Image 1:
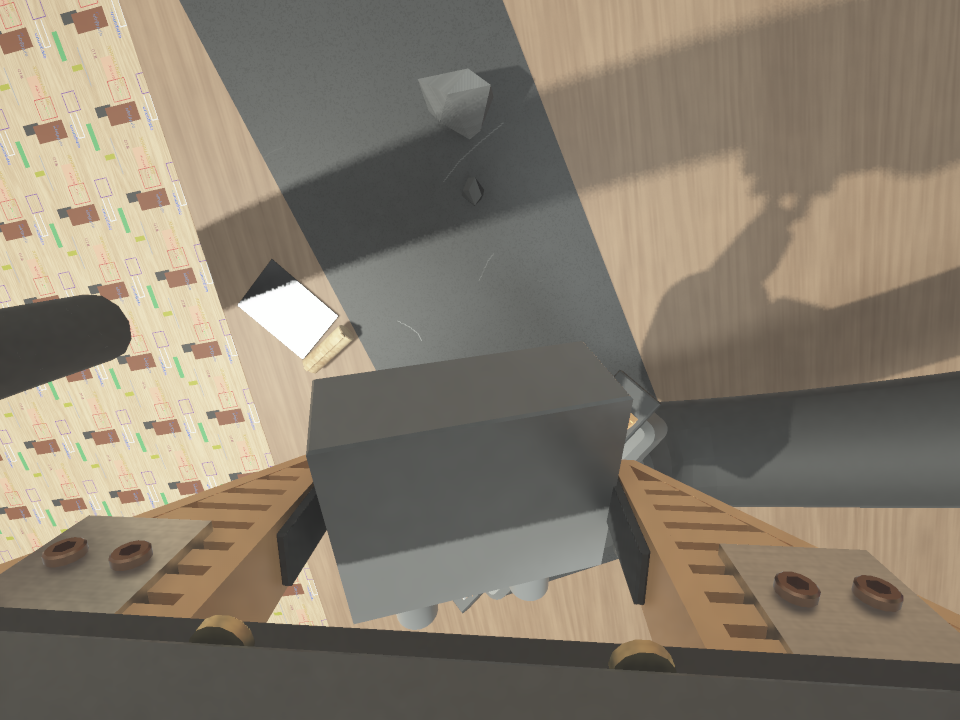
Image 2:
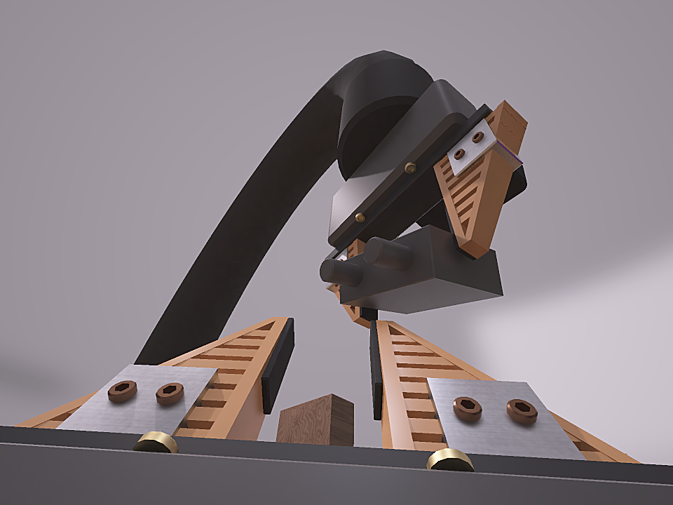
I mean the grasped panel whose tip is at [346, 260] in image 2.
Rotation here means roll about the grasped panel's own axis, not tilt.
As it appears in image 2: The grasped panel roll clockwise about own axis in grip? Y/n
yes

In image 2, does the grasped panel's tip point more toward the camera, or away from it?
toward

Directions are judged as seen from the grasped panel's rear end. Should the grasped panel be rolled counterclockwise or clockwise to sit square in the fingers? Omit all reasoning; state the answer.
clockwise
